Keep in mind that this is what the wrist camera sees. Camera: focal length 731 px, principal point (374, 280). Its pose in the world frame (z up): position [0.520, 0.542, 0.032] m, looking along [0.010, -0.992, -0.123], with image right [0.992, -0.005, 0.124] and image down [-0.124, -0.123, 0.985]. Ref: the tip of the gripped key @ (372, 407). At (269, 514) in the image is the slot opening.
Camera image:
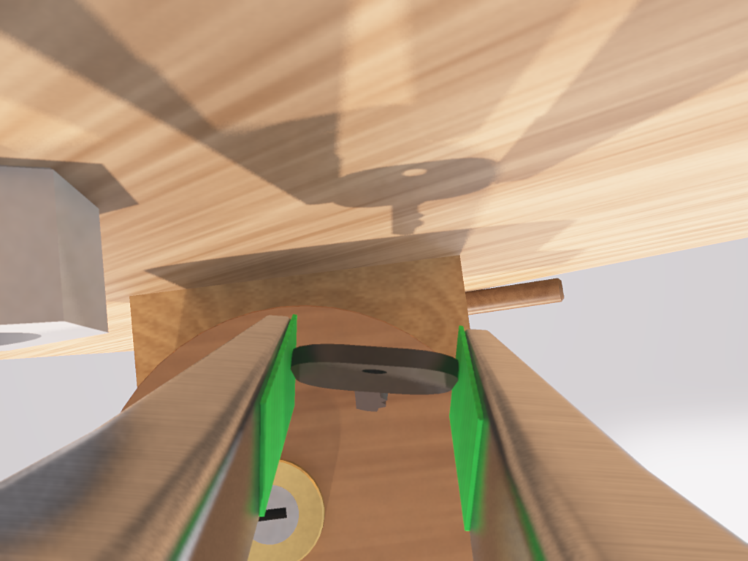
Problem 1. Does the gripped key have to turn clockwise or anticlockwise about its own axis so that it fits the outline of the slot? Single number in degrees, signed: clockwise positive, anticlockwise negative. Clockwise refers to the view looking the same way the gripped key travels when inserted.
-11

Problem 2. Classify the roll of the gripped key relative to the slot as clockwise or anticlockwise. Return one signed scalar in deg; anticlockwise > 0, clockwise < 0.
-11

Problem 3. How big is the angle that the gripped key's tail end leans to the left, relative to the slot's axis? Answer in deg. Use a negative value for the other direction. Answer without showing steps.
-1

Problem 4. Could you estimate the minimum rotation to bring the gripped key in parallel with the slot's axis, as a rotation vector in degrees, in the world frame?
[10, 0, 2]

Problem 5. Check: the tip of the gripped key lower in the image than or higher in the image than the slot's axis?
Higher

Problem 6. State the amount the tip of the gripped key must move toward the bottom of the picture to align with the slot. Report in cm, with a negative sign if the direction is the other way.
2.38

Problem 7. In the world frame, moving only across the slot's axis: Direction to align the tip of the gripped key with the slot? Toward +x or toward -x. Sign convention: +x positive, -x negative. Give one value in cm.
-2.57

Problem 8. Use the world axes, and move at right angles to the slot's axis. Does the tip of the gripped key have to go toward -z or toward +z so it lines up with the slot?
+z

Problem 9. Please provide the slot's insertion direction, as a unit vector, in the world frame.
[0.00, -1.00, 0.00]

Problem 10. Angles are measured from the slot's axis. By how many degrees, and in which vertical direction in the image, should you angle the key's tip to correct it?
10° up

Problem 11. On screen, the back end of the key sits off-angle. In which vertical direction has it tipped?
Up
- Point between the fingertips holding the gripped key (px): (374, 366)
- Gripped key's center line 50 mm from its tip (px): (374, 367)
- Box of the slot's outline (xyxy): [252, 507, 287, 522]
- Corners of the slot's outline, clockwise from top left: (252, 511), (286, 507), (287, 517), (253, 522)
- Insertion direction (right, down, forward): [0.01, 0.12, 0.99]
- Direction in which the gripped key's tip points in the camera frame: [-0.01, 0.30, 0.96]
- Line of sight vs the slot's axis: 13 degrees
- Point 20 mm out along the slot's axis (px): (255, 534)

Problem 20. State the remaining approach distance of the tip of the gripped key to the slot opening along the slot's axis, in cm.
Can't tell exactly from nearly end-on: about 0.00 to 1.00 cm. A side view would settle it.
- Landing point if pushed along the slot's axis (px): (372, 407)
